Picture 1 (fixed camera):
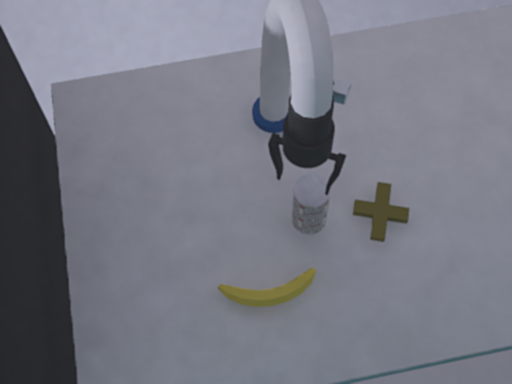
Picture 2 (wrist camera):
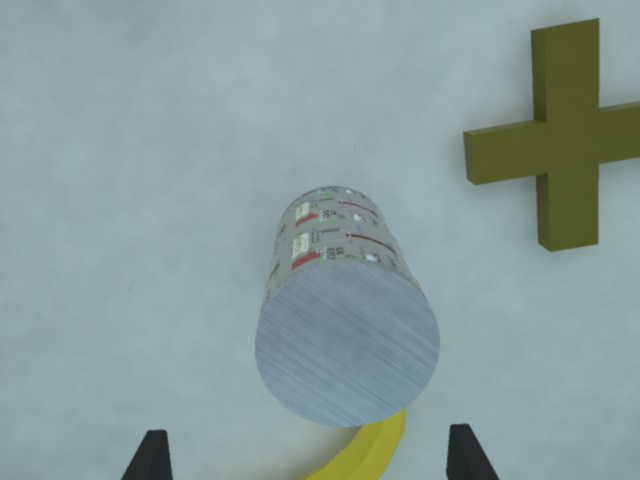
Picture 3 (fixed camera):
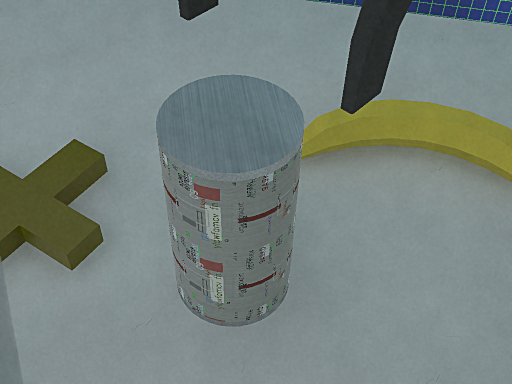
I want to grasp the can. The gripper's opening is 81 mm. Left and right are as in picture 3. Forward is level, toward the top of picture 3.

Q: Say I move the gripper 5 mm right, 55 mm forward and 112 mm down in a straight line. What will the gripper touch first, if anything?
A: Nothing
